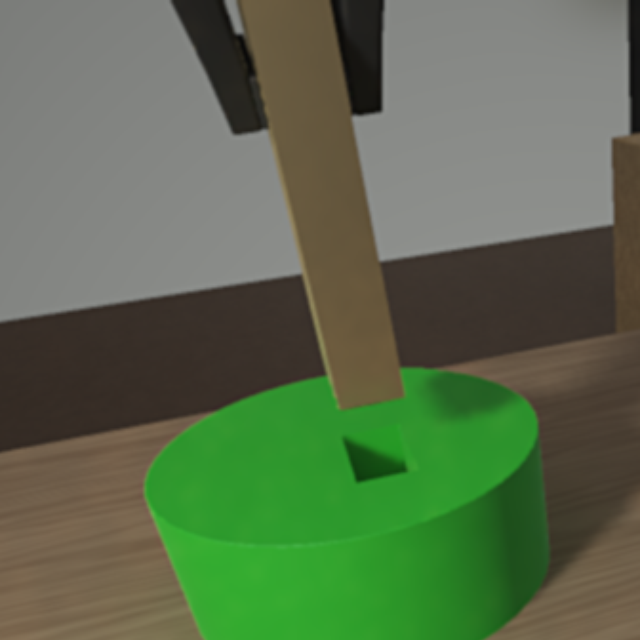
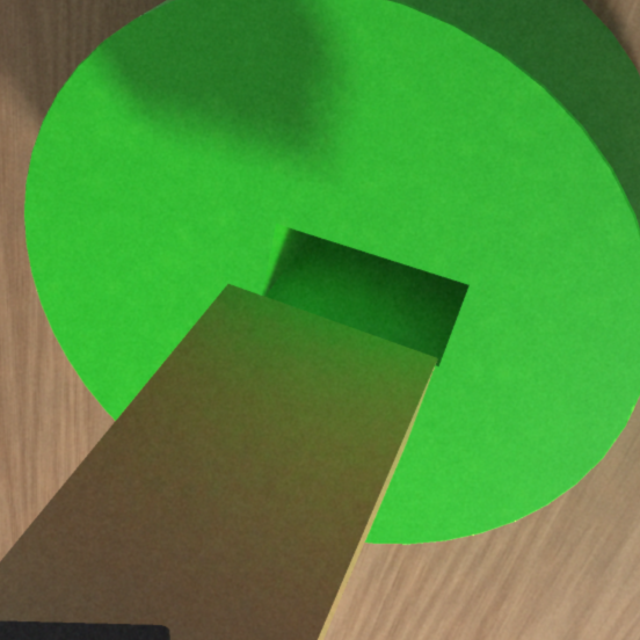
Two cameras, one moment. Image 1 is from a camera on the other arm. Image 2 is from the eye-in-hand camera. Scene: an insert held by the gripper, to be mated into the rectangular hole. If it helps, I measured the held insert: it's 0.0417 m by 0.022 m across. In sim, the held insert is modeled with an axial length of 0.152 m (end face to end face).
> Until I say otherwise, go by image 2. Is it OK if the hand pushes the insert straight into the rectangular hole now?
Yes. It's lined up and straight, so slide it straight in.

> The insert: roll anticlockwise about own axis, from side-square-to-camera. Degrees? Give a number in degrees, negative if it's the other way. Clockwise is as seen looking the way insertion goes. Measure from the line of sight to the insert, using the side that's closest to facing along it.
12.2
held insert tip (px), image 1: (364, 384)
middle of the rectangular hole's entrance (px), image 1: (378, 452)
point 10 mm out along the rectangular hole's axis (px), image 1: (373, 427)
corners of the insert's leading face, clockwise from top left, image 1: (329, 371), (383, 361), (402, 398), (342, 411)
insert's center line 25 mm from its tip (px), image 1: (348, 314)
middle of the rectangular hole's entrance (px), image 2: (356, 294)
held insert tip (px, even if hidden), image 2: (318, 359)
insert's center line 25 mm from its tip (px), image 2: (272, 436)
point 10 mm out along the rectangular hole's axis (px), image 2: (343, 318)
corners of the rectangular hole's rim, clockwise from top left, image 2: (276, 223), (469, 285), (438, 367), (260, 303)
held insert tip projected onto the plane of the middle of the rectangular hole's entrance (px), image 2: (356, 294)
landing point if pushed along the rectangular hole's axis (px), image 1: (378, 451)
